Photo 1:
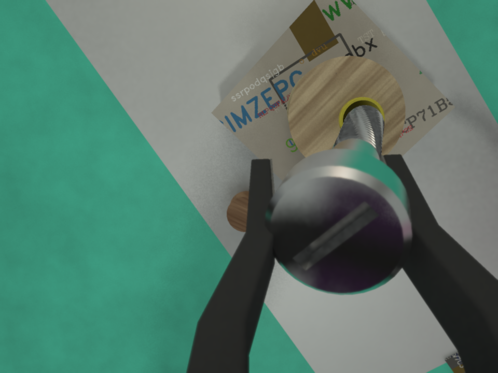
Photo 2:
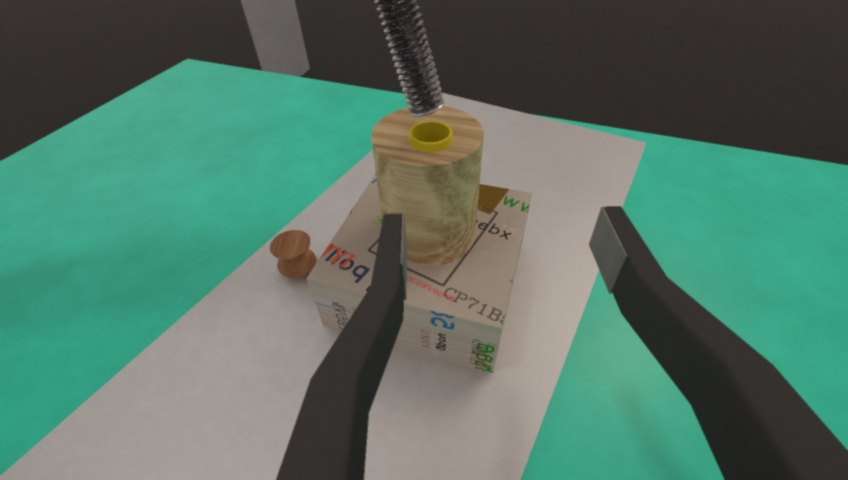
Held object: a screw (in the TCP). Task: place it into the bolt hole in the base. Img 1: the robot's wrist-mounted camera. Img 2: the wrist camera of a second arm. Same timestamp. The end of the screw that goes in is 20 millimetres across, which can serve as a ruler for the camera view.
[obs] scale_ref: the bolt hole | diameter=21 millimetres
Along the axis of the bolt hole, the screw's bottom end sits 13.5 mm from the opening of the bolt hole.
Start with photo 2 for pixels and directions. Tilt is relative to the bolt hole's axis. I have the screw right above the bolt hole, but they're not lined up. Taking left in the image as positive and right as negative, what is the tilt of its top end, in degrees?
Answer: 14.7°

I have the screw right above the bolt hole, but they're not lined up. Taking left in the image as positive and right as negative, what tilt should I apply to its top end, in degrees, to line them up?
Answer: -14.7°

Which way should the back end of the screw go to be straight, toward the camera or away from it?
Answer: Toward the camera, by 8.2°.
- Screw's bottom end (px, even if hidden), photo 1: (364, 123)
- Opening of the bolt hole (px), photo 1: (362, 119)
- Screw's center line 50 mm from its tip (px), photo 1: (356, 152)
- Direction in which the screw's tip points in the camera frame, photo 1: [0.31, -0.37, 0.88]
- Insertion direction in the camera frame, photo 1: [0.08, -0.22, 0.97]
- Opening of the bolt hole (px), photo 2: (430, 131)
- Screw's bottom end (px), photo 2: (427, 108)
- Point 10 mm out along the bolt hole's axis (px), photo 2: (430, 115)
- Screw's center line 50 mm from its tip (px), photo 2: (397, 6)
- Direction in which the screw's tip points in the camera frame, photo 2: [0.28, 0.76, 0.59]
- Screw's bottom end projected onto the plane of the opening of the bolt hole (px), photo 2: (427, 131)
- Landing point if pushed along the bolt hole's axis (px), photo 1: (359, 121)
